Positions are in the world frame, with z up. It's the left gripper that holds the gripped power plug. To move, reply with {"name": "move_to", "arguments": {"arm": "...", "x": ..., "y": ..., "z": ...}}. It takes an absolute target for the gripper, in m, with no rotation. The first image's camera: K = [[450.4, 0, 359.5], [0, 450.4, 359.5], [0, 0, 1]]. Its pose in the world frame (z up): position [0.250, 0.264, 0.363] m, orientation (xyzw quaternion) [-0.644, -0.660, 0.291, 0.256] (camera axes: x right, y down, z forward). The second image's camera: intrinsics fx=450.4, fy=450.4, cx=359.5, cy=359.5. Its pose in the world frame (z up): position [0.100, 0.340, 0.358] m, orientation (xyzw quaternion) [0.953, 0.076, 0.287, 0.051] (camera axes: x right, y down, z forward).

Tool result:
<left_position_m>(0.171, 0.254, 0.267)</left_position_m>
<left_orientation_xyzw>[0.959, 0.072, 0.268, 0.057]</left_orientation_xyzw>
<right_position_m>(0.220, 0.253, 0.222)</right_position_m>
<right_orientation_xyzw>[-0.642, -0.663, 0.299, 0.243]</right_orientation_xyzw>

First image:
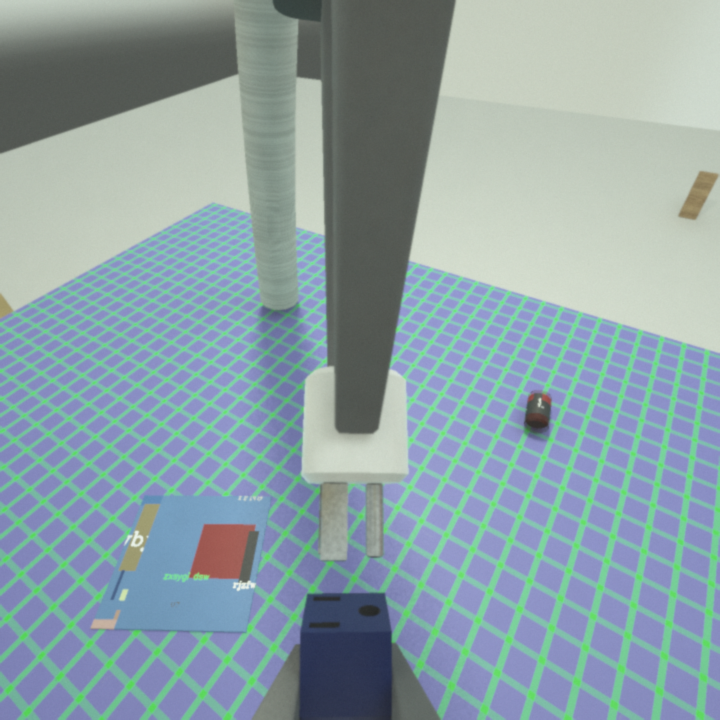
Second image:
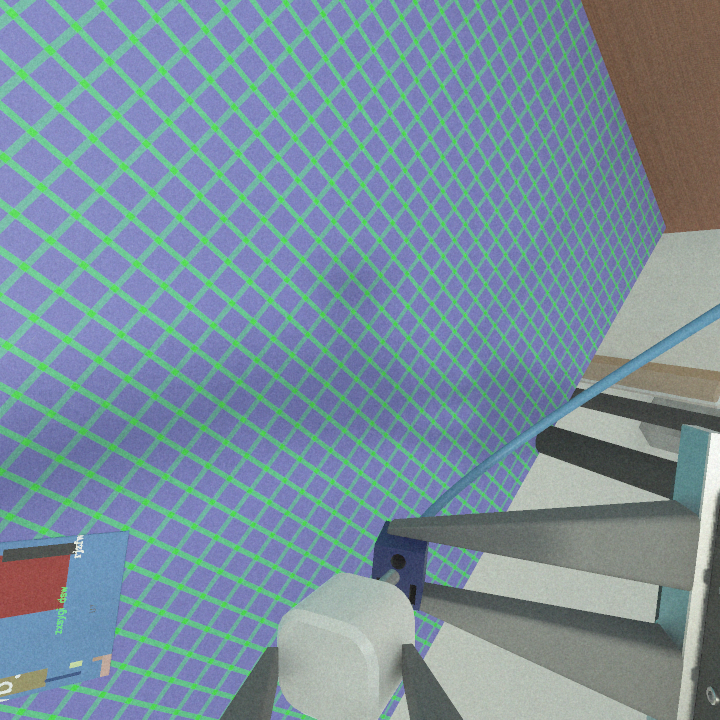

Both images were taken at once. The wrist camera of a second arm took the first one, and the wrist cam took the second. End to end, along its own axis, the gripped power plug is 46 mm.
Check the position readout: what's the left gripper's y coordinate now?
0.254
